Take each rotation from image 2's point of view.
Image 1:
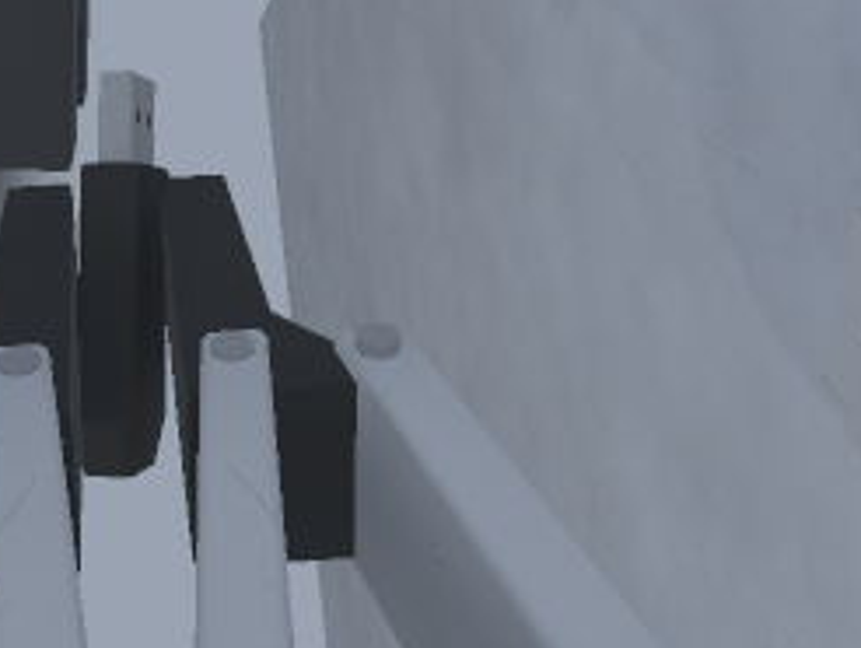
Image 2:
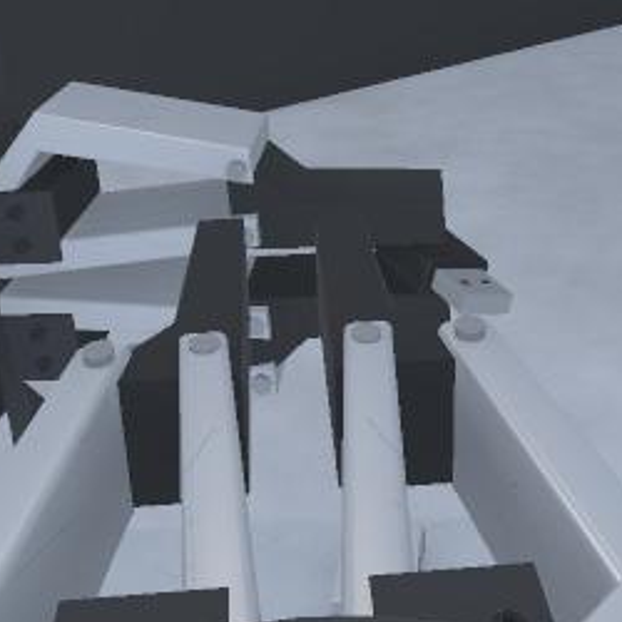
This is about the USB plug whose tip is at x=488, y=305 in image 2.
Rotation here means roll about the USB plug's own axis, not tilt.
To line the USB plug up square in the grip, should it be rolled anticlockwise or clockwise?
anticlockwise

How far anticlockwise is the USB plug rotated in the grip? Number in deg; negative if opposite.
-17
